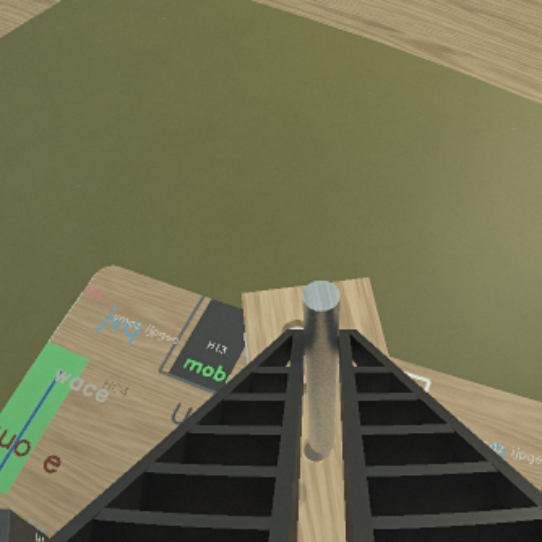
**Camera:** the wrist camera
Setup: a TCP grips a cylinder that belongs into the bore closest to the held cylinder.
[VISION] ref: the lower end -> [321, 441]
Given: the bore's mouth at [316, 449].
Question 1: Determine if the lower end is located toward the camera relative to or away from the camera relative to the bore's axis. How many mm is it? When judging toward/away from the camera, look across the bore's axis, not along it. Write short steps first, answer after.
Lower end at [321, 441], bore at [316, 449]
Gap along the axis ≈ 8.9 mm
Pushed straight in, it lands at [322, 452]
Its miss has a component of 3.4 px toward the camera
Scale that way ≈ 2.92 px/mm
Offset = 3.4 / 2.92 = 1.2 mm
Answer: toward, 1.2 mm
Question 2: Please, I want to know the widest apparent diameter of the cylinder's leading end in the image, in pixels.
25 px
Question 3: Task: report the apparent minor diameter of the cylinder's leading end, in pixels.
23 px
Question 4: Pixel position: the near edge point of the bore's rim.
[316, 460]
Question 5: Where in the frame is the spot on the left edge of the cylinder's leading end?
[309, 441]
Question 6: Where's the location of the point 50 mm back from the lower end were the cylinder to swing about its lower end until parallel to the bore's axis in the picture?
[321, 359]
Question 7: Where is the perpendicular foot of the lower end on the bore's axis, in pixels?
[315, 438]
